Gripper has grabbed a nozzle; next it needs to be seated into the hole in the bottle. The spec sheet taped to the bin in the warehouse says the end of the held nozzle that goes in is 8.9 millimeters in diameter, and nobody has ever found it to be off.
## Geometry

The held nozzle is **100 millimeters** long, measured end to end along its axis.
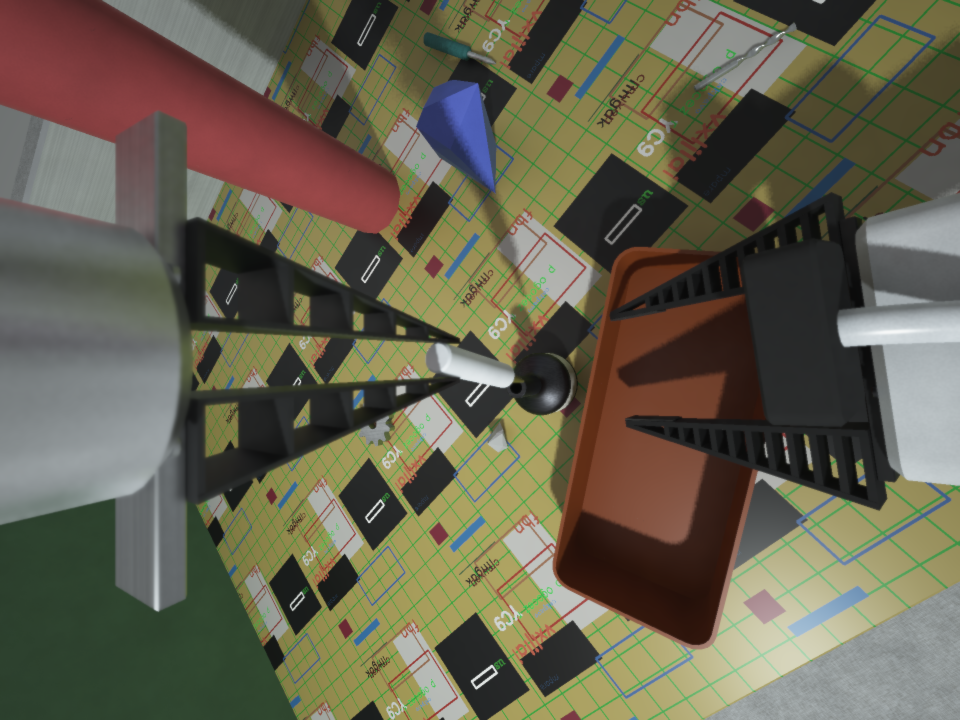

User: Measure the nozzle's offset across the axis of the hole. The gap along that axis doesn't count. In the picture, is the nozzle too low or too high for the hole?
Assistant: It's too high in the picture.
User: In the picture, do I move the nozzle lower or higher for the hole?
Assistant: Move it lower in the picture.
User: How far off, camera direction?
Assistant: 10 mm too close to the camera.
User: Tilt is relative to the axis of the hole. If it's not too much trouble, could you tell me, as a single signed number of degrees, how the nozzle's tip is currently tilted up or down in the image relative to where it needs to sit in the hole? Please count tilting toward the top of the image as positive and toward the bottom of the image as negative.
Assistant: -9°
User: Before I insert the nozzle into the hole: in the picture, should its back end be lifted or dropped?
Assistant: Dropped
